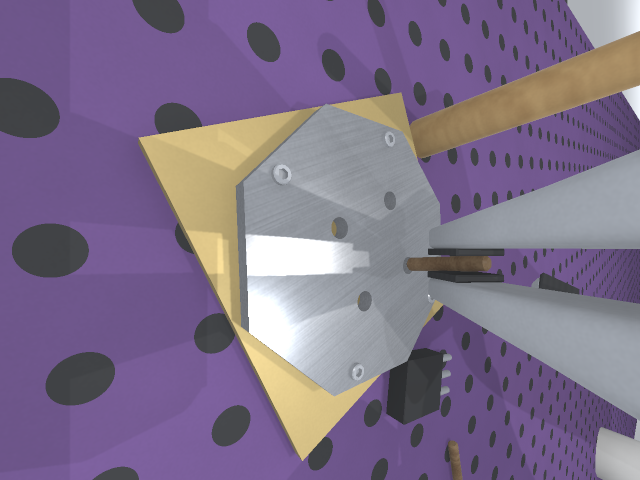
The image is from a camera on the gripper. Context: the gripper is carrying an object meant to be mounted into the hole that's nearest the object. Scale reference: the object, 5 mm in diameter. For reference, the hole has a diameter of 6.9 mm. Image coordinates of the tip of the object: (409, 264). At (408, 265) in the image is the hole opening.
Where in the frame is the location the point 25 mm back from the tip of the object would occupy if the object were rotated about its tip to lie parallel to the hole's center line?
(479, 268)
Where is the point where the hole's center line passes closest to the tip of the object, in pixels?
(412, 265)
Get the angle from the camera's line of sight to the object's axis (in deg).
55°
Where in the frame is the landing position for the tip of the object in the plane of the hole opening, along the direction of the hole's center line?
(405, 263)
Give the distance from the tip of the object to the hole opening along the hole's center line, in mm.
1.8 mm
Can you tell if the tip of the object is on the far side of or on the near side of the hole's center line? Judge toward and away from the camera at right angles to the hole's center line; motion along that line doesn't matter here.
near side
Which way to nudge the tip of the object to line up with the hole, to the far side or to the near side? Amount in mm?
far side, 2.0 mm
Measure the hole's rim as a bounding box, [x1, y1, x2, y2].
[403, 256, 413, 274]
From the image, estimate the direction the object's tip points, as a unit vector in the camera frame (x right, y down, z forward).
[-0.60, 0.05, 0.80]
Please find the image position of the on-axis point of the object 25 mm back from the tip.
(478, 263)
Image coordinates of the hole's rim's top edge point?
(408, 256)
